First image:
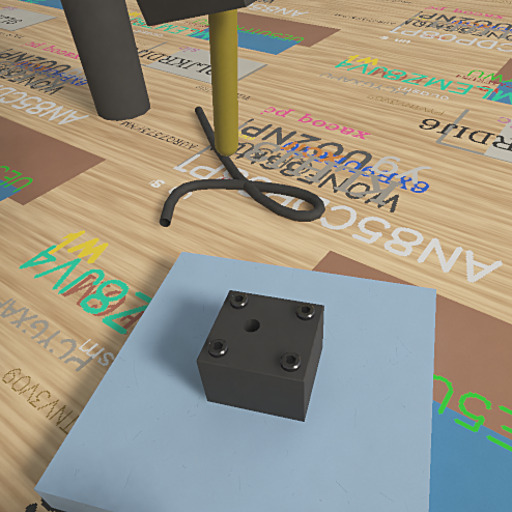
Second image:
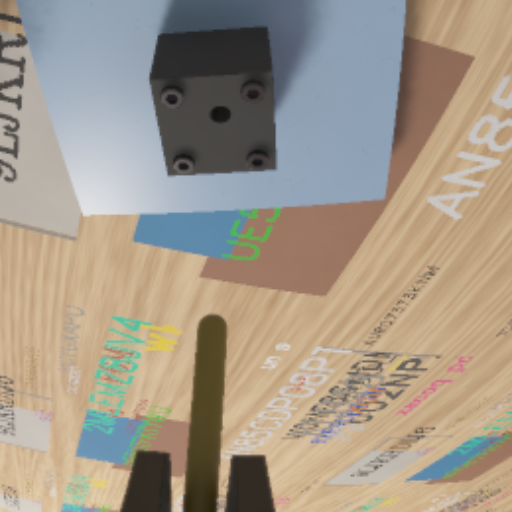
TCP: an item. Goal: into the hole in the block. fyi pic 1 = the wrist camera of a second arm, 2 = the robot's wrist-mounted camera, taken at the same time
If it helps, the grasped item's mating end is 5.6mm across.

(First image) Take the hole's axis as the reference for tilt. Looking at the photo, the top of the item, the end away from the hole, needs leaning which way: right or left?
left
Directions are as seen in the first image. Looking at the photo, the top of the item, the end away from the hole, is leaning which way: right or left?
right
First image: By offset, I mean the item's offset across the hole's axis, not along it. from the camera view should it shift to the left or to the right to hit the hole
to the right
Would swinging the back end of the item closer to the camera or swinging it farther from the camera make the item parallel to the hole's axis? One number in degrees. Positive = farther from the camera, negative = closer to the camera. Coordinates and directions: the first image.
5
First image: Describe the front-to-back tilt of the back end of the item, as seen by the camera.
Leaning toward the camera
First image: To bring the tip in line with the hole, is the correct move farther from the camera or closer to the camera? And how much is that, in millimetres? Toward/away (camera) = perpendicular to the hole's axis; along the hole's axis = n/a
0 mm
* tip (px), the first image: (226, 154)
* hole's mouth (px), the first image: (251, 325)
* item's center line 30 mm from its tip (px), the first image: (222, 19)
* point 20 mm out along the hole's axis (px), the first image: (246, 283)
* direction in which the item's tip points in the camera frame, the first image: [-0.07, 0.67, 0.74]
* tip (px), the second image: (213, 315)
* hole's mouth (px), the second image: (220, 114)
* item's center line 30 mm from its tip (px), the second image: (202, 468)
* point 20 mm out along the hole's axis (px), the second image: (219, 164)
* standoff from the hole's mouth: 64 mm
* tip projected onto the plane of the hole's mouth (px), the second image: (218, 112)
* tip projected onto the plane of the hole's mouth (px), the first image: (249, 326)
